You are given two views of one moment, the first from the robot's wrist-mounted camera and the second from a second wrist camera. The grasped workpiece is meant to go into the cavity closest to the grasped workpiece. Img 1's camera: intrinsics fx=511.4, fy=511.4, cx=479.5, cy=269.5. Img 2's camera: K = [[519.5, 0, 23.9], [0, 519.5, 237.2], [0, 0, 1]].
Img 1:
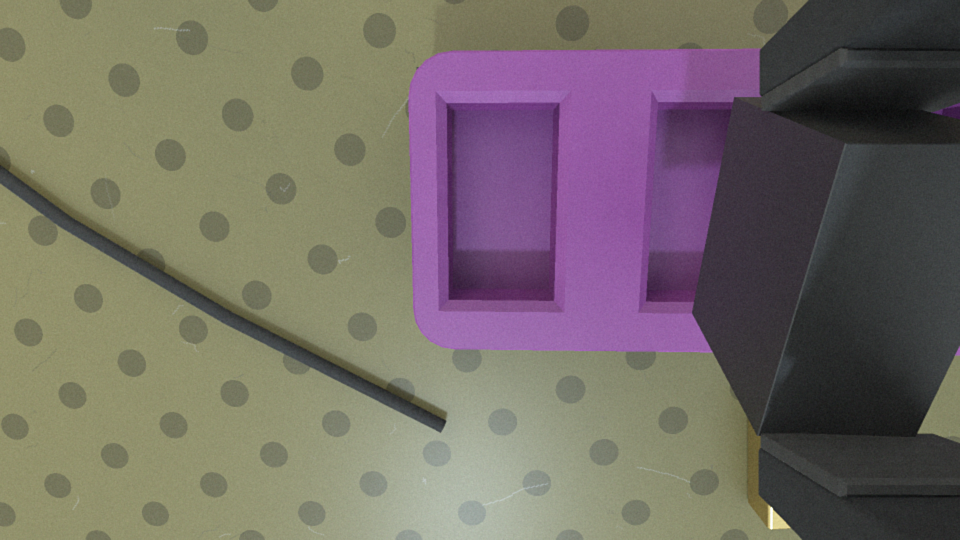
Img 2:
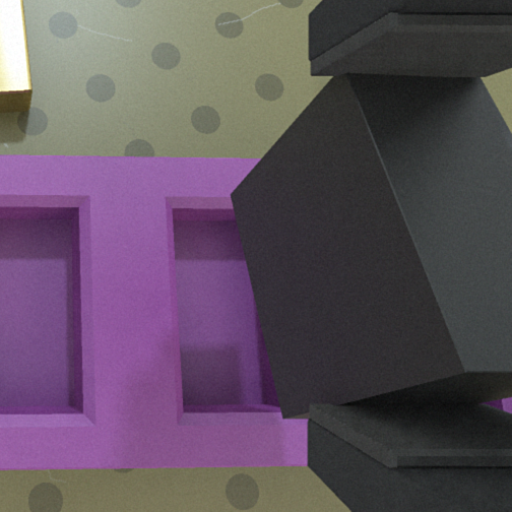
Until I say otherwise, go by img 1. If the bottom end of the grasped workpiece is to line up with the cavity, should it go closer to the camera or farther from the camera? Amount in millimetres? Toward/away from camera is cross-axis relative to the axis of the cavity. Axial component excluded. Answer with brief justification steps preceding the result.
Img 1: leading end at (769, 216), cavity at (711, 206)
Img 2: leading end at (308, 296), cavity at (237, 306)
Let g be the gap along the axis, d the offset away from img 1's camera, and s the offset downward in img 1
s ≈ 0.4 mm
In img 1 it looks 8.5 mm out along the axis: 0.38 g + 0.92 d = 8.5
In img 2 it looks 10.3 mm out along the axis: 0.42 g - 0.88 d + 0.22 s = 10.3
Solving: g = 23.4 mm, d = -0.4 mm
=> Farther, 0.4 mm

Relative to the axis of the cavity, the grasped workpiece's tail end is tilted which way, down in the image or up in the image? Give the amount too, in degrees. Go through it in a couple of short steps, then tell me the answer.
Leading end at (769, 216)
20 mm back along its center line: (836, 273)
If it were straight, that would be at (857, 229)
The difference has a component of 47.9 px down in the image
At about 8.42 px/mm, that's 47.9 / 8.42 = 5.7 mm
Its tail end leans asin(5.7 / 20) = 17° that way, so its leading end points up in the image
=> Down, 17°

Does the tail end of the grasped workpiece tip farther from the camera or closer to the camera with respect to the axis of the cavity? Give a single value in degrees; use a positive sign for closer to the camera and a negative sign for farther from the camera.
1

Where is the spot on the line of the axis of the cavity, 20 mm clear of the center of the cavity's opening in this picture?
(762, 212)

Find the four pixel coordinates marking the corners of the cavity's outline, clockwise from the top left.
(661, 100), (779, 100), (758, 304), (648, 303)

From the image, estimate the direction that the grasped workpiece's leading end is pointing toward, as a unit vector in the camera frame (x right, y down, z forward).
[0.09, -0.45, 0.89]

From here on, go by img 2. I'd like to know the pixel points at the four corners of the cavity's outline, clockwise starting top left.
(175, 205), (283, 207), (303, 413), (187, 414)

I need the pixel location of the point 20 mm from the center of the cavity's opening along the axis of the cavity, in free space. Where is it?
(293, 299)

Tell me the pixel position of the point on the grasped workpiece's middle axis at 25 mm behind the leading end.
(439, 218)

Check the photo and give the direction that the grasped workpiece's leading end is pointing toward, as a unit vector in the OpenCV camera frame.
[-0.10, 0.45, 0.89]

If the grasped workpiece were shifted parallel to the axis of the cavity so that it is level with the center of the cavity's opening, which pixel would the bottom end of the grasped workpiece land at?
(239, 304)

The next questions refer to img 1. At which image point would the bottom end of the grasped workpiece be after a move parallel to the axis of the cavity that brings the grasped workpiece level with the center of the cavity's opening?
(708, 207)

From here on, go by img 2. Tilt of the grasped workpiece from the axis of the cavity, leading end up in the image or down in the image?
Down

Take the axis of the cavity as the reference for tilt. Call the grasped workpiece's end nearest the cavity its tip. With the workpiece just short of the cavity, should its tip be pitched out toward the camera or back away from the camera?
Back away from the camera

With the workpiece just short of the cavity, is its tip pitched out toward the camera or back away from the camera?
Out toward the camera
